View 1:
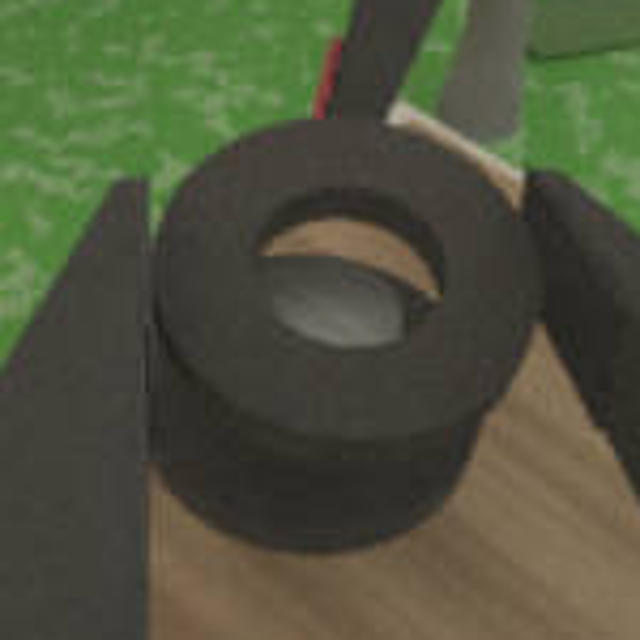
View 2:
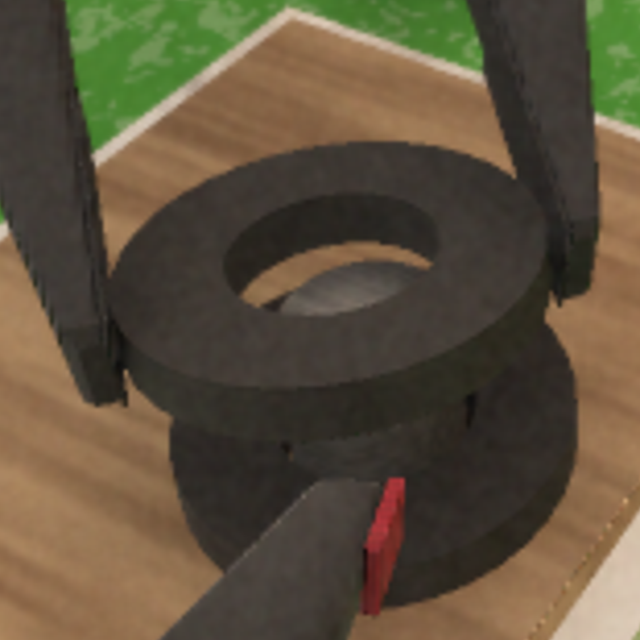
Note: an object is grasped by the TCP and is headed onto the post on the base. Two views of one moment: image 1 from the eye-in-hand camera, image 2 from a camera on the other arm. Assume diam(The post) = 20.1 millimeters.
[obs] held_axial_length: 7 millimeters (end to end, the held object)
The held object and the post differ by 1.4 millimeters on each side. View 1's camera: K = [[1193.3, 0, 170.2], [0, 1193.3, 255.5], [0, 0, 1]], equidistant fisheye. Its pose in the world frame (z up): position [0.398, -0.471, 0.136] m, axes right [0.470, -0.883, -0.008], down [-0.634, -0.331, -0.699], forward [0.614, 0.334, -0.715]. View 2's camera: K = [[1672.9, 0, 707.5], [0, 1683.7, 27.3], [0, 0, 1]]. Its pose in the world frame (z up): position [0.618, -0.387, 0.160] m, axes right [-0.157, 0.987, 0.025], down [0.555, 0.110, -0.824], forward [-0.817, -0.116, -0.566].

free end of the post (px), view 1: [320, 312]
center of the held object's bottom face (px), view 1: [343, 295]
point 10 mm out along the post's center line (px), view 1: [327, 254]
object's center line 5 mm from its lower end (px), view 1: [348, 271]
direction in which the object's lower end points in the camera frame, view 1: [0.01, 0.59, 0.81]
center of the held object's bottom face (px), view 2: [340, 302]
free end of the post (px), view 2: [366, 322]
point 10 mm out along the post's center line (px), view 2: [357, 253]
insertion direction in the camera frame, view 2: [-0.03, 0.82, 0.57]
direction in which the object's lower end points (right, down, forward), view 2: [0.02, 0.89, 0.45]
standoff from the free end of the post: 3 mm
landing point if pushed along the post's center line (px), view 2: [343, 325]
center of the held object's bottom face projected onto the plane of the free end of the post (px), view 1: [340, 313]
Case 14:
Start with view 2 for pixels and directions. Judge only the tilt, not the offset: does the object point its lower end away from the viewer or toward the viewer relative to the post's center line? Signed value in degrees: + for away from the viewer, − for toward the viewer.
-8.3
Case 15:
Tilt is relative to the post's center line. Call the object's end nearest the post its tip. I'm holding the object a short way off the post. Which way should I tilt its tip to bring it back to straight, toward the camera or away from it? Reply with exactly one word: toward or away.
away
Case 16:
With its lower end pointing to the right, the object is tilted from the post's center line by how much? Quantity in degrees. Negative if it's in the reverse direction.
0.5
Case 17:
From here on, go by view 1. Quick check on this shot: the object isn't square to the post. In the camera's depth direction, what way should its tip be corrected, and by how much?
Toward the camera, 8.2°
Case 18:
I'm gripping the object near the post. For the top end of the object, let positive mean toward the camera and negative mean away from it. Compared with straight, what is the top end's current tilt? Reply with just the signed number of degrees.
8.2
